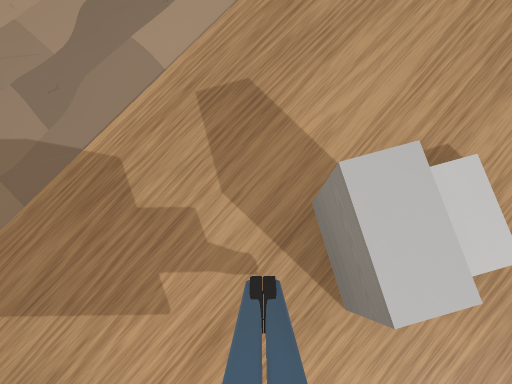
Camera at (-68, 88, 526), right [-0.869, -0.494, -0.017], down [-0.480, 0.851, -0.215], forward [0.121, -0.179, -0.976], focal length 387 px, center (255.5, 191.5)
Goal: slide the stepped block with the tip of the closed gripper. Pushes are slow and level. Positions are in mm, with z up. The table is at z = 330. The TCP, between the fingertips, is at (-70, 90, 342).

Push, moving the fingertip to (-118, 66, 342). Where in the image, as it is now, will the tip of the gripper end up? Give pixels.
(380, 288)

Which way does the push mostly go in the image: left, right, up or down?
right

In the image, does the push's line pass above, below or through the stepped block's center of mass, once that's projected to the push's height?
Below it

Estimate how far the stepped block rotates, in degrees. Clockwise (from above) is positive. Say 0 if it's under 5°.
-28

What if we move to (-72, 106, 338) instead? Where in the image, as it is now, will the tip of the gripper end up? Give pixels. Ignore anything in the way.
(250, 314)

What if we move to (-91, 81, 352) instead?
(316, 289)
